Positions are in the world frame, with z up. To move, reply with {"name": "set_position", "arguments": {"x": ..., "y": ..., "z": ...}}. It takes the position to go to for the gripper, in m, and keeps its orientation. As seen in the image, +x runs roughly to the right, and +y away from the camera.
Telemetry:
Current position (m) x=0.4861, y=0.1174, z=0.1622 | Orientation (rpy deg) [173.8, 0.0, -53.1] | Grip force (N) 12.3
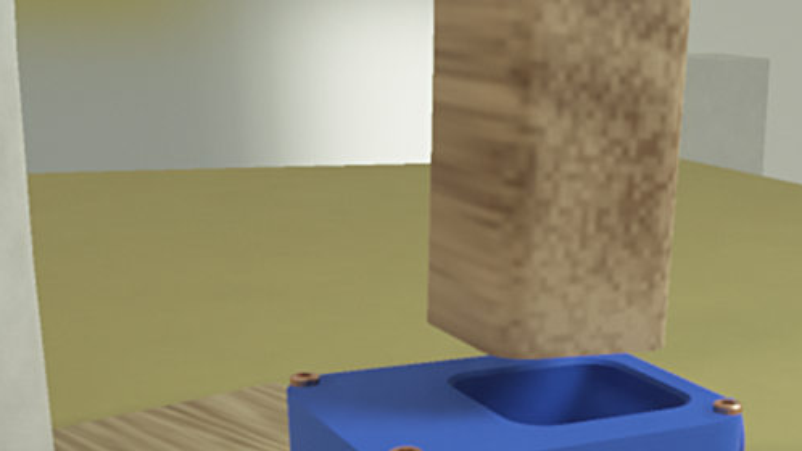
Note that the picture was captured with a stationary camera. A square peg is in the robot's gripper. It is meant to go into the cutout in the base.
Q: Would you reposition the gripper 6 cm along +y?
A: {"name": "set_position", "arguments": {"x": 0.4861, "y": 0.1774, "z": 0.1622}}
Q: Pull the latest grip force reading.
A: 12.3 N
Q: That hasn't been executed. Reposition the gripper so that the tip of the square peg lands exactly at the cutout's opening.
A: {"name": "set_position", "arguments": {"x": 0.4913, "y": 0.1177, "z": 0.1502}}
